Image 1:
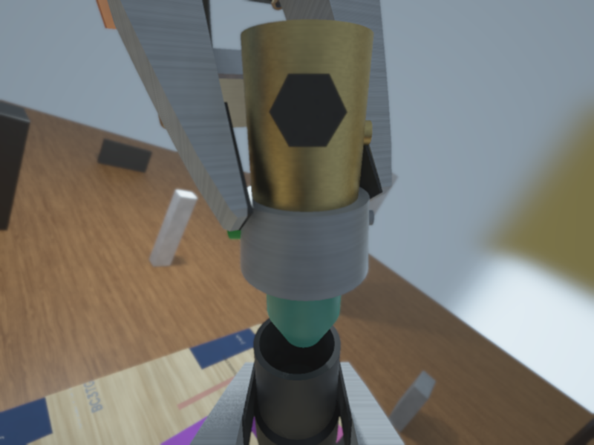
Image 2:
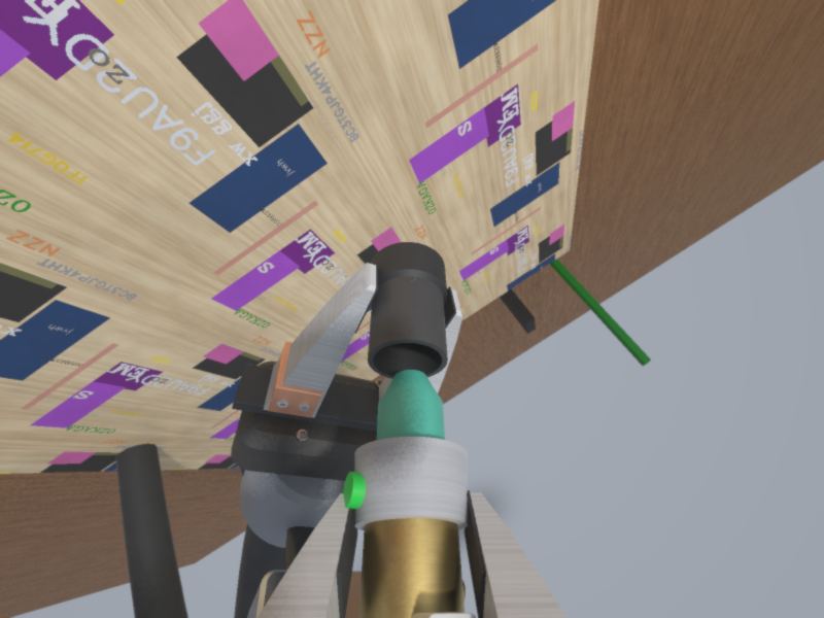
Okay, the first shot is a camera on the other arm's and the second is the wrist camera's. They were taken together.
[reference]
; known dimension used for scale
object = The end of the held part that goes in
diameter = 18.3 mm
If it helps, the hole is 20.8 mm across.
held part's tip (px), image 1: (303, 332)
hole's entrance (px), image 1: (297, 339)
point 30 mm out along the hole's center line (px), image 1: (297, 244)
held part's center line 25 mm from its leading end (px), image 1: (304, 250)
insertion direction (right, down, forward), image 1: [0.00, 0.92, 0.40]
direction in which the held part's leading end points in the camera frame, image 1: [0.00, 0.92, 0.40]
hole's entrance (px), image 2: (407, 361)
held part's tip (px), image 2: (410, 377)
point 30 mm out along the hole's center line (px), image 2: (407, 466)
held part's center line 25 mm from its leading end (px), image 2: (410, 465)
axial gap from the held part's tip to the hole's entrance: 4.3 mm
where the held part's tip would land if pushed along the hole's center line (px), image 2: (410, 364)
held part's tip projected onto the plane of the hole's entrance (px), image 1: (302, 344)
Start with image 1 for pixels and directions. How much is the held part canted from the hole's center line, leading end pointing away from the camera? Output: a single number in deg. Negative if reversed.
0
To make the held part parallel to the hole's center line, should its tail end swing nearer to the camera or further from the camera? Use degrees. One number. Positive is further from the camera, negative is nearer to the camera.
0
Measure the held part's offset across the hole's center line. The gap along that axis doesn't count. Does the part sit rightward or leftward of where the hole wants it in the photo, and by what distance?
Rightward, 1.6 mm
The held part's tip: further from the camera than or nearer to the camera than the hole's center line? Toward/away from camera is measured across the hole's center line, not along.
nearer
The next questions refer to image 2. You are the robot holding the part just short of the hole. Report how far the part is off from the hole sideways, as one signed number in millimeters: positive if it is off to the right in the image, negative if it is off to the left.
+0.8 mm
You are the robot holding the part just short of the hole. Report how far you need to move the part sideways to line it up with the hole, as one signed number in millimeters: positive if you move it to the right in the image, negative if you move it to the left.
-0.8 mm
